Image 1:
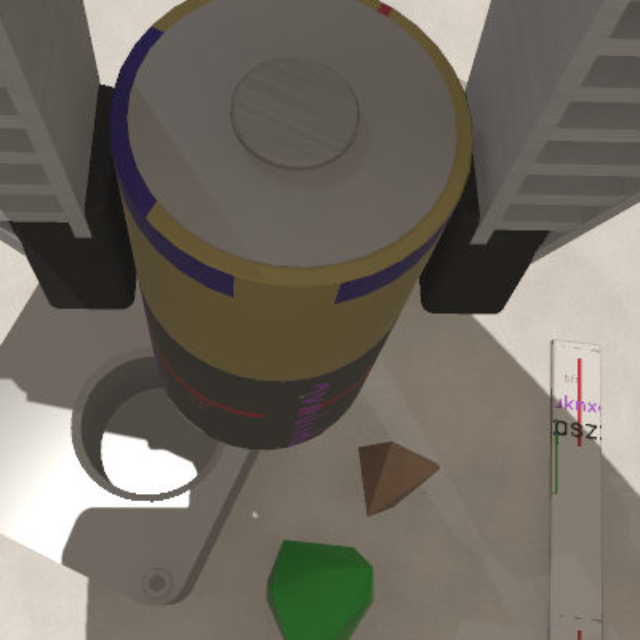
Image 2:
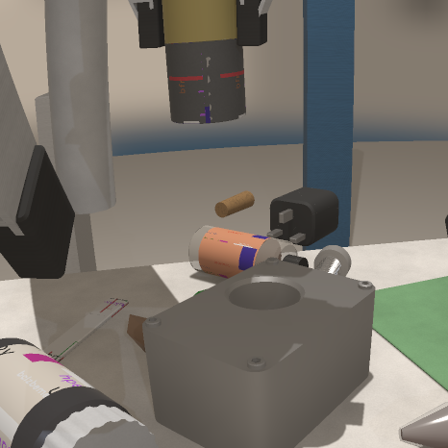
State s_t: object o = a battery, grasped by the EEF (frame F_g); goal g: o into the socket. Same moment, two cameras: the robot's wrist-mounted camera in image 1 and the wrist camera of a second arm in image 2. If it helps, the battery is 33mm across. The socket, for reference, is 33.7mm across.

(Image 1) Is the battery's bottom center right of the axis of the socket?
yes

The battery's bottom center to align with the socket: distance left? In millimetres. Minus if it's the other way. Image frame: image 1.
24.5

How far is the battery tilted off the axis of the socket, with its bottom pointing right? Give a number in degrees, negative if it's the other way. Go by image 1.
-1

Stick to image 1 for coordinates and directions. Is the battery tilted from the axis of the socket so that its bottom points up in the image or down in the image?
down

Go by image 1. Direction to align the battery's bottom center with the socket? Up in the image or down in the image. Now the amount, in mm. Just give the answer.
3.1 mm up
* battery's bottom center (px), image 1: [262, 345]
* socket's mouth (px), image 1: [150, 422]
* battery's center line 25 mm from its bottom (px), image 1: [272, 279]
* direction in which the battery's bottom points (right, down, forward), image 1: [-0.09, 0.38, 0.92]
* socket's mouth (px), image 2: [264, 292]
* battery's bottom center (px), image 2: [208, 117]
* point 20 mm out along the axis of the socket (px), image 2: [263, 251]
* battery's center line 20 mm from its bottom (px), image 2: [205, 72]
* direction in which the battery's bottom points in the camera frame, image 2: [0.04, 0.89, 0.45]
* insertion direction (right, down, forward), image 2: [0.01, 0.92, 0.39]
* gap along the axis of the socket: 80.4 mm
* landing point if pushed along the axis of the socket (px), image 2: [216, 285]
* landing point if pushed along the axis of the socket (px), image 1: [252, 436]

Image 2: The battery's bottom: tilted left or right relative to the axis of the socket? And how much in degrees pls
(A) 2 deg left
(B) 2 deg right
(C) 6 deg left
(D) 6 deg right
B

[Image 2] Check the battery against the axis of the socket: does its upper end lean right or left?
left
